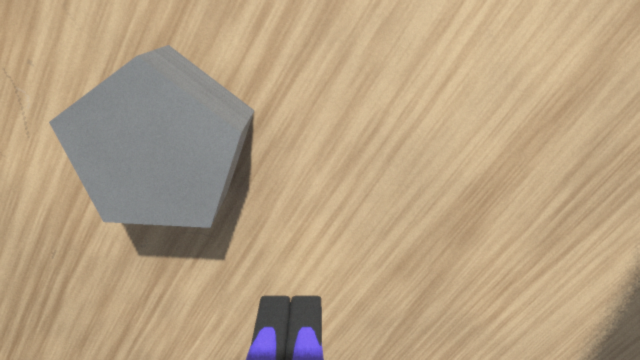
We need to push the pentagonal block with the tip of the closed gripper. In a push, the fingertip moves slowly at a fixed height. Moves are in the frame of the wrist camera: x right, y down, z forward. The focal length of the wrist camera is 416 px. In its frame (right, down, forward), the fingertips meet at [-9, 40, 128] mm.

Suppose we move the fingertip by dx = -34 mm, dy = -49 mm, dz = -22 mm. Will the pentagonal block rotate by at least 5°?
No

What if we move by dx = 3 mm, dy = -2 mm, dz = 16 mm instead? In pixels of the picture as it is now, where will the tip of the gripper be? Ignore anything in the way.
[303, 291]

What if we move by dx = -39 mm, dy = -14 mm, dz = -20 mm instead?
[136, 279]
